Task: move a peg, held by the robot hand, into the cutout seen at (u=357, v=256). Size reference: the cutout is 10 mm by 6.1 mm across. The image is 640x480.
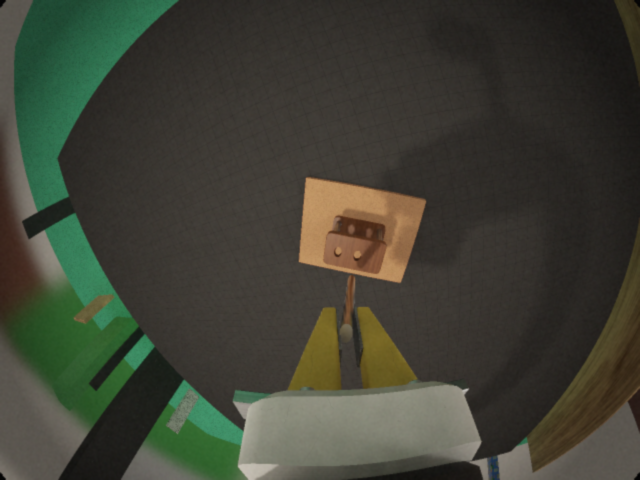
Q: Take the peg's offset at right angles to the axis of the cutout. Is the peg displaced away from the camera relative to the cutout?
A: Yes
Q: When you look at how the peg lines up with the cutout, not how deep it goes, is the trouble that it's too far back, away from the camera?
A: Yes
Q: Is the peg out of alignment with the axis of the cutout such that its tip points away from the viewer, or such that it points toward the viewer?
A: away
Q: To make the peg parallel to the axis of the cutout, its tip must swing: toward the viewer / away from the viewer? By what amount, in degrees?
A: toward, 20.7°
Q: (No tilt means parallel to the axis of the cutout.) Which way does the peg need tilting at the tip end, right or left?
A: Right
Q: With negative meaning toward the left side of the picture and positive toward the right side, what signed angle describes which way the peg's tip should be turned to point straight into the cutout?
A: +1.5°
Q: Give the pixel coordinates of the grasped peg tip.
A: [351, 281]
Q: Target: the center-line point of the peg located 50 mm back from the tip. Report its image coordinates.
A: [349, 304]
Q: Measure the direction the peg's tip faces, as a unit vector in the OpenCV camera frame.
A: [0.15, -0.11, 0.98]
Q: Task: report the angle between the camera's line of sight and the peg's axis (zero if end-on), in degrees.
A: 15.9°
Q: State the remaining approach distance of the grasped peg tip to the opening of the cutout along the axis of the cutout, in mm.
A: 20.0 mm
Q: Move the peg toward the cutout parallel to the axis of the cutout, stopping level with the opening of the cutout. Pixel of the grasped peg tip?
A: [354, 267]
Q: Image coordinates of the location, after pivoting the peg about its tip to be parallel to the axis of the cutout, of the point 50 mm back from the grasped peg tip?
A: [342, 328]
